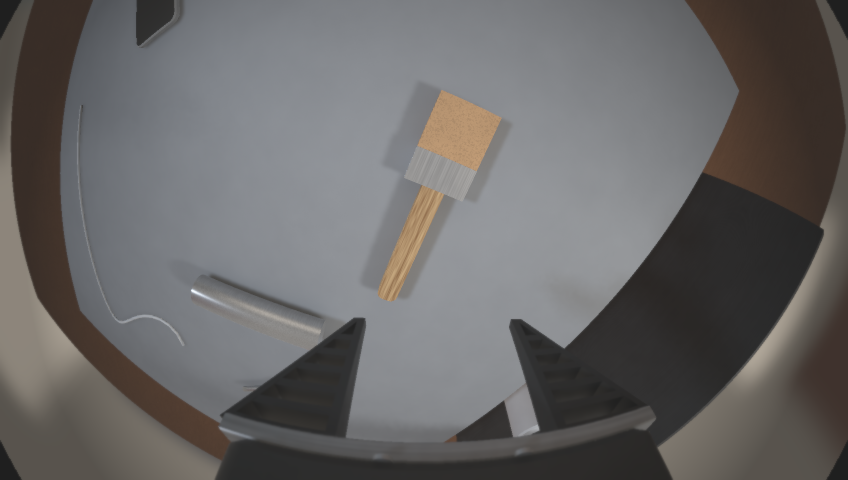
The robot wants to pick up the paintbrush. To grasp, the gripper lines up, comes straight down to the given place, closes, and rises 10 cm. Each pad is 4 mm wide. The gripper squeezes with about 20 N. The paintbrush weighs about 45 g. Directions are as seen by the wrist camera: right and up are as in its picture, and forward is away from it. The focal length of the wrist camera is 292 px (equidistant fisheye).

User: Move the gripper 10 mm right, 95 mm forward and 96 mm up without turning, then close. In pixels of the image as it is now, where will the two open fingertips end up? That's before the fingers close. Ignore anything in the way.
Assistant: (405, 156) and (485, 160)

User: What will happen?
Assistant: It's held firmly, and lifts cleanly.

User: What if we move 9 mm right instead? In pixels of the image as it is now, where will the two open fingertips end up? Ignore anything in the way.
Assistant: (387, 322) and (529, 321)

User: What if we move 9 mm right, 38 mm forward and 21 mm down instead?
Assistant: (395, 339) and (503, 338)

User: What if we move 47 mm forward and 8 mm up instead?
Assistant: (382, 285) and (487, 287)

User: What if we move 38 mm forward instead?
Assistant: (379, 302) and (490, 304)

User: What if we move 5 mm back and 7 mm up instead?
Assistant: (362, 309) and (514, 311)

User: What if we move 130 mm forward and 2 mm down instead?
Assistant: (395, 282) and (466, 283)

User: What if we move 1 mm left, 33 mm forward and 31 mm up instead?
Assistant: (374, 245) and (491, 248)

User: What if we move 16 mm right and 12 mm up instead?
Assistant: (404, 293) and (545, 293)
